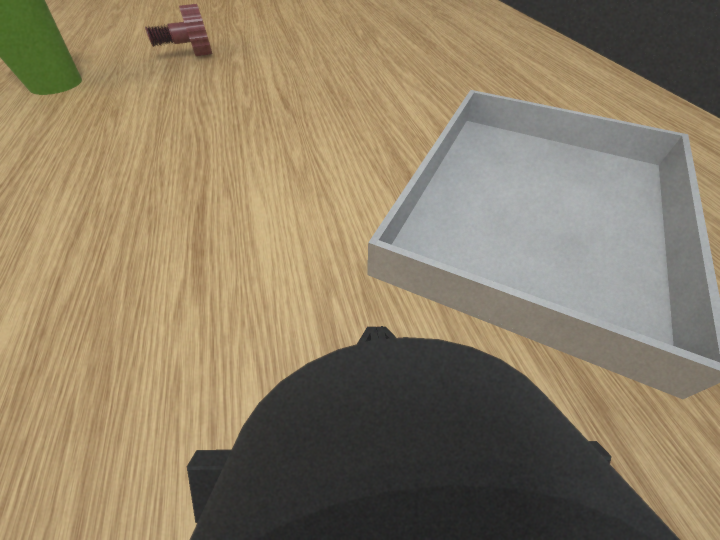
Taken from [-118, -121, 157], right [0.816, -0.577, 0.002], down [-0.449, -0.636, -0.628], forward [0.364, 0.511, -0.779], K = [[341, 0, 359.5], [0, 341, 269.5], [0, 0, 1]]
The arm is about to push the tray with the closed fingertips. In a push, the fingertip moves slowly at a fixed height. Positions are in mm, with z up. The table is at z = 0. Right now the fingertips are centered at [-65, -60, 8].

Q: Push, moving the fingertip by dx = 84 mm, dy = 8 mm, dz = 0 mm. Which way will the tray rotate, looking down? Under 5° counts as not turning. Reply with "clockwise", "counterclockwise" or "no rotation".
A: no rotation

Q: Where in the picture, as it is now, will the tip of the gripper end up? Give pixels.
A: [482, 250]

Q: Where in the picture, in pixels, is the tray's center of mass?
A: [540, 205]
